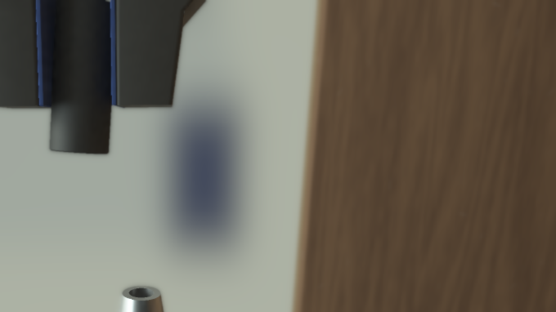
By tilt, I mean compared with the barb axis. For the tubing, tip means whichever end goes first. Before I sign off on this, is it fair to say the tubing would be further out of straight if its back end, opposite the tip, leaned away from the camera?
Yes
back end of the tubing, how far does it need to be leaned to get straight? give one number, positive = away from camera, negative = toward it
-9°
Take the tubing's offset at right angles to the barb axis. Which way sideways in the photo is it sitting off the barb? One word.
left
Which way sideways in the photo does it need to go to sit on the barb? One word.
right
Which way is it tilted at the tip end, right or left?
left
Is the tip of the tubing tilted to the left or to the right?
The tip is tilted to the left.
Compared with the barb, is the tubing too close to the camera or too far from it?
Too far
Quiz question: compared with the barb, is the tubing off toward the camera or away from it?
Away from it
